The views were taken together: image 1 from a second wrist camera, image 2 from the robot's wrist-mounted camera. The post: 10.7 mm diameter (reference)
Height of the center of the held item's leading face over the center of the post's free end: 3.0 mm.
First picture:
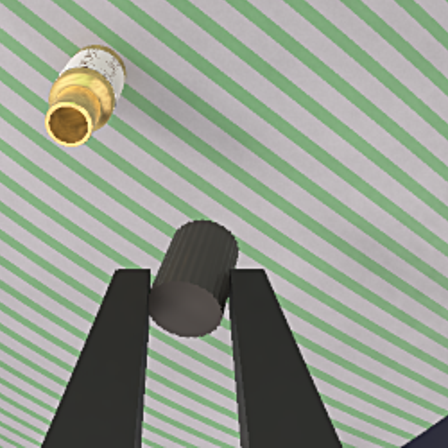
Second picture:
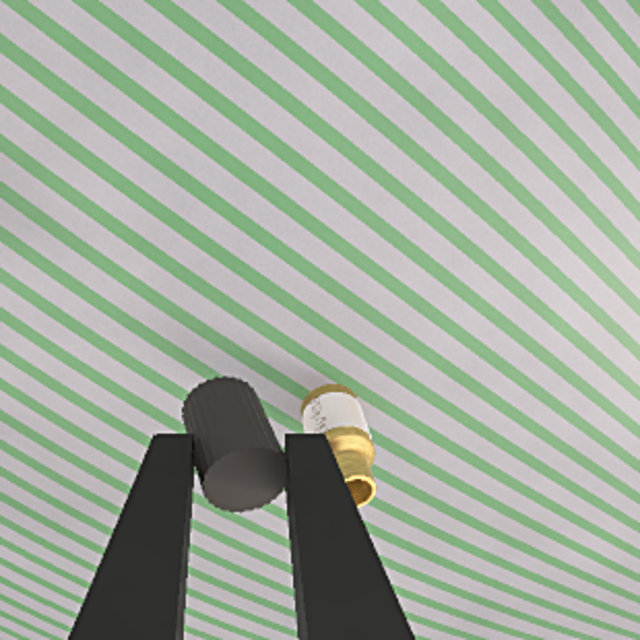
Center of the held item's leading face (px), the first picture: (205, 247)
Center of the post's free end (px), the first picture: (68, 125)
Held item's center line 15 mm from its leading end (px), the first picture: (191, 288)
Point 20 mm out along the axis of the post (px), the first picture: (44, 169)
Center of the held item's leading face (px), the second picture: (220, 408)
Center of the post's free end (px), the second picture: (353, 493)
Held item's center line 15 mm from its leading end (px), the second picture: (237, 456)
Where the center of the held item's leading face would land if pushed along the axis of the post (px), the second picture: (220, 399)
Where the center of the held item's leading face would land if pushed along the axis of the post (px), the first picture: (205, 239)
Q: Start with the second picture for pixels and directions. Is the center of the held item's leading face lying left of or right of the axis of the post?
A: Left
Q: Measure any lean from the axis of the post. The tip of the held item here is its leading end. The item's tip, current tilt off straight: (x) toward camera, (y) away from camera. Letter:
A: x
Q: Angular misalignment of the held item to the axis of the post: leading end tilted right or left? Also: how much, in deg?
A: 9.9 deg left
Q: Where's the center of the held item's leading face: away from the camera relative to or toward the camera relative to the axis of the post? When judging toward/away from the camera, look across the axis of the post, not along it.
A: Toward
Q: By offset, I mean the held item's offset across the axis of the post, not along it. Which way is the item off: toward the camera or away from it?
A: Toward the camera, 33 mm.
